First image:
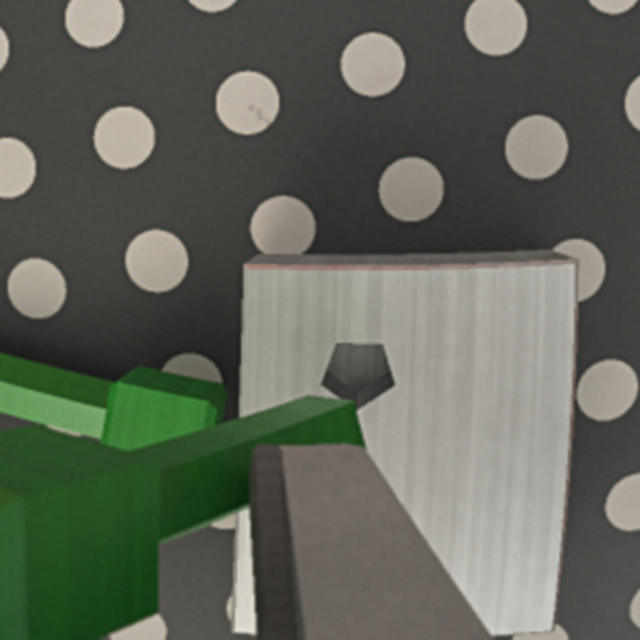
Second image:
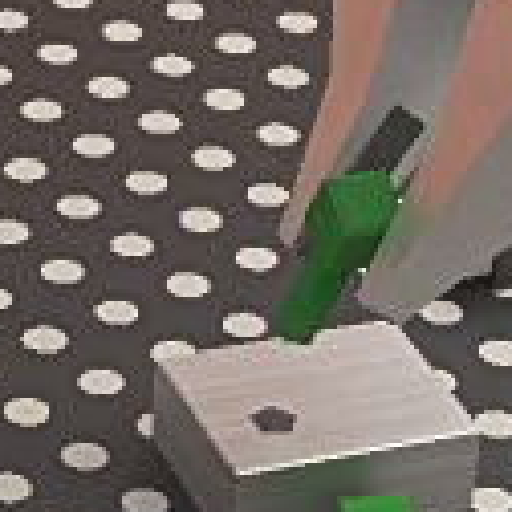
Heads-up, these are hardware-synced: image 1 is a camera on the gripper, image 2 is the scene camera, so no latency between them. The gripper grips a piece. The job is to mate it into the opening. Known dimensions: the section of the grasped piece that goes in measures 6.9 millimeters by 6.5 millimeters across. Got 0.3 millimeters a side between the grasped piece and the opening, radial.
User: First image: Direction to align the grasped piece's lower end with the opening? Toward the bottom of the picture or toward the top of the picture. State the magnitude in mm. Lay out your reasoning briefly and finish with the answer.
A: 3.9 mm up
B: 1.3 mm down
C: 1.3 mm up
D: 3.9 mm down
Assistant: Tip at (330, 431), opening at (358, 373)
Gap along the axis ≈ 18.1 mm
Pushed straight in, it lands at (336, 386)
Its miss has a component of 12.1 px toward the bottom of the picture
Scale that way ≈ 9.48 px/mm
Offset = 12.1 / 9.48 = 1.3 mm
Final answer: C

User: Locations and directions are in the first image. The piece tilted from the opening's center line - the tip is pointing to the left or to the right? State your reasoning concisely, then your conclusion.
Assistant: Tip at (330, 431)
30 mm back along its center line: (52, 530)
If it were straight, that would be at (308, 572)
The difference has a component of 271.5 px to the left
At about 18.48 px/mm, that's 271.5 / 18.48 = 14.7 mm
Its rear end leans asin(14.7 / 30) = 29° that way, so its tip points to the right
Final answer: right

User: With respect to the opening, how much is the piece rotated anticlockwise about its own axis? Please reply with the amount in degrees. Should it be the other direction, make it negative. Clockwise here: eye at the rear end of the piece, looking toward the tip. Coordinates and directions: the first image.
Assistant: 1

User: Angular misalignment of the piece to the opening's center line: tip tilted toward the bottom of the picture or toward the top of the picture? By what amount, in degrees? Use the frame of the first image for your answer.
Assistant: 0 deg
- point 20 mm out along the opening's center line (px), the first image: (357, 421)
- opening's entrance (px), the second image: (274, 420)
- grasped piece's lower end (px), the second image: (296, 327)
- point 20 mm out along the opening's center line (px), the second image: (283, 311)
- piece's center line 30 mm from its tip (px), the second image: (353, 226)
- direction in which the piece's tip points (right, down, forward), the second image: [-0.25, 0.36, 0.90]
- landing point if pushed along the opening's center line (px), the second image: (287, 426)
